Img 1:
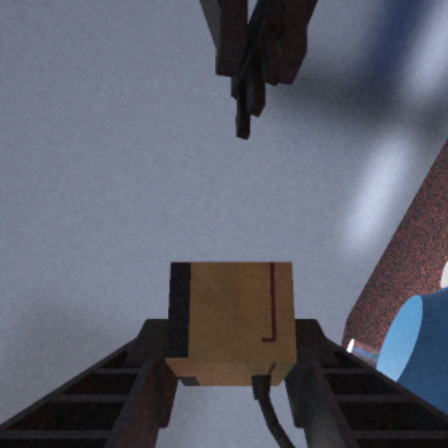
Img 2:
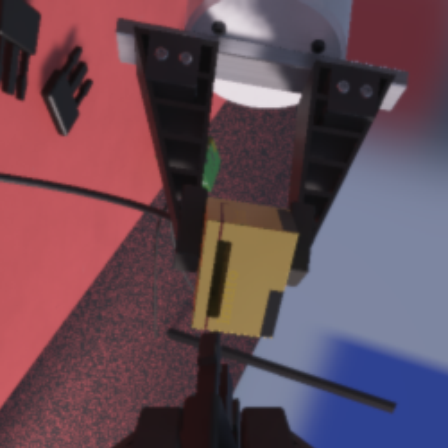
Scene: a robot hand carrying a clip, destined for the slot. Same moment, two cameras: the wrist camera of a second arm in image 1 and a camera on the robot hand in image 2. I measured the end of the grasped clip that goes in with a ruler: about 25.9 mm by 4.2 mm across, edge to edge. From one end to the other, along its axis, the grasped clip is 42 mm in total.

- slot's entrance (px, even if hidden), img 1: (259, 290)
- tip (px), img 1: (256, 109)
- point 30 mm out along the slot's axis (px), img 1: (257, 197)
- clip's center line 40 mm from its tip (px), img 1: (254, 34)
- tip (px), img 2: (221, 371)
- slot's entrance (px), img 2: (218, 281)
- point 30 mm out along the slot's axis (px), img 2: (219, 324)
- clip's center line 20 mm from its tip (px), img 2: (219, 434)
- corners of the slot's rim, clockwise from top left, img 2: (217, 239), (232, 241), (219, 318), (205, 316)
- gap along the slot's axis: 59.8 mm
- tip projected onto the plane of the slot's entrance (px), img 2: (219, 272)
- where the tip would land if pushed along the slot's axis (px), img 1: (260, 286)

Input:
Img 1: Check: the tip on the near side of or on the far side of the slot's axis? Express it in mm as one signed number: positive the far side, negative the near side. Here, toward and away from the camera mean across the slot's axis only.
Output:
-3.0

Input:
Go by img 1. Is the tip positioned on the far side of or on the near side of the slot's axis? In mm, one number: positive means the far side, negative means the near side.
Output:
-3.0

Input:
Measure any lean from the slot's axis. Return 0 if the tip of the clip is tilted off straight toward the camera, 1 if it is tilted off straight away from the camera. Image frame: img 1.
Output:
0

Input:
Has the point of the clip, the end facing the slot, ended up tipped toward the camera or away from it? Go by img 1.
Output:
Toward the camera

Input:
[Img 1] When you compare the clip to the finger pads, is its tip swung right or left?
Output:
left

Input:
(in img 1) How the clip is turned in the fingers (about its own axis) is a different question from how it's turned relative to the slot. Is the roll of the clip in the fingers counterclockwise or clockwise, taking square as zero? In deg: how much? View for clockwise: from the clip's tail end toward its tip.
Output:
counterclockwise, 14°

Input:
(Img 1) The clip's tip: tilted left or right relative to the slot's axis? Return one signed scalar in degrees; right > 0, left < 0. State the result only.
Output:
0

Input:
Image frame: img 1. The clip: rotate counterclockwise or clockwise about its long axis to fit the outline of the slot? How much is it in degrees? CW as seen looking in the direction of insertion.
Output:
clockwise, 22°

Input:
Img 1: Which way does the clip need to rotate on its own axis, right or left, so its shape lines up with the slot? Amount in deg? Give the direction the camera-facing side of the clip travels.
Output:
left, 22°

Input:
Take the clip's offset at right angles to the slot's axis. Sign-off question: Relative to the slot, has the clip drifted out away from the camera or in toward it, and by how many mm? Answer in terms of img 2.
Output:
In toward the camera, 3.0 mm

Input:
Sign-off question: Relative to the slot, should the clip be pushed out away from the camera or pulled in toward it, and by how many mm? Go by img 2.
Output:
Out away from the camera, 3.0 mm
